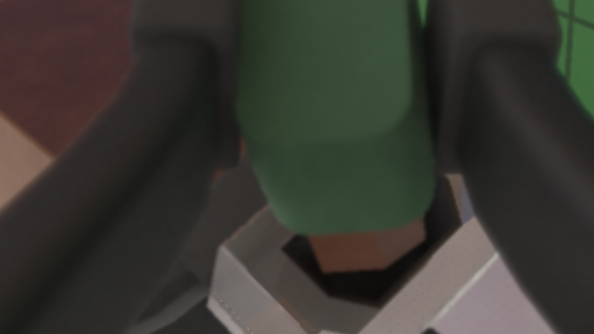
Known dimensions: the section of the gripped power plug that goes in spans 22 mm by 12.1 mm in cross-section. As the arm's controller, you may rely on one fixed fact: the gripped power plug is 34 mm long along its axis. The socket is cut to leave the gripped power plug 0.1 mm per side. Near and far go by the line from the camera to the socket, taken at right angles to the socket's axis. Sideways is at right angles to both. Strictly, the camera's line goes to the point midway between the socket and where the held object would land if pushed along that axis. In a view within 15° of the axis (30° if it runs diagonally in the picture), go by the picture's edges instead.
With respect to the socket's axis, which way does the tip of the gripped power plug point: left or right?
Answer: right
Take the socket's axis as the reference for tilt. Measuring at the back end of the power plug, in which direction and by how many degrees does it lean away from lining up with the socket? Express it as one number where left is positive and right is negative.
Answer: +19.4°
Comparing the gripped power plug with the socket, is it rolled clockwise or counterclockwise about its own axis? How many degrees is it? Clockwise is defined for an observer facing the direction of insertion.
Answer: counterclockwise, 44.1°
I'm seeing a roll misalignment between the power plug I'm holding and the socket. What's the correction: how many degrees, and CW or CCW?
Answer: 44.1° CW
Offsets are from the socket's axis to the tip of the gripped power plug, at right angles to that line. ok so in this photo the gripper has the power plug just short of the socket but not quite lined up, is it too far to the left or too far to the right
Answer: too far to the left
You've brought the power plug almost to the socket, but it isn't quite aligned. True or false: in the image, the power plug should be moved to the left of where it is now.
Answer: False
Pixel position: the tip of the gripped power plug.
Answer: (372, 186)
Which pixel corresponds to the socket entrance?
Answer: (382, 227)
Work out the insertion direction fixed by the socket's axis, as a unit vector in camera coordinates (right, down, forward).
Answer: [-0.11, 0.51, 0.85]
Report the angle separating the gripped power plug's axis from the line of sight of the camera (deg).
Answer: 29.5°
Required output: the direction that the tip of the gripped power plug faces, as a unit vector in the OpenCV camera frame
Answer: [0.22, 0.58, 0.78]
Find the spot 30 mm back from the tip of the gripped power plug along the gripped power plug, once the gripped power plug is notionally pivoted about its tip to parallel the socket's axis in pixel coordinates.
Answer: (429, 66)
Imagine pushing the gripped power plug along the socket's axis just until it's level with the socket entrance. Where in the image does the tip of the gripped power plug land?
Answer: (357, 216)
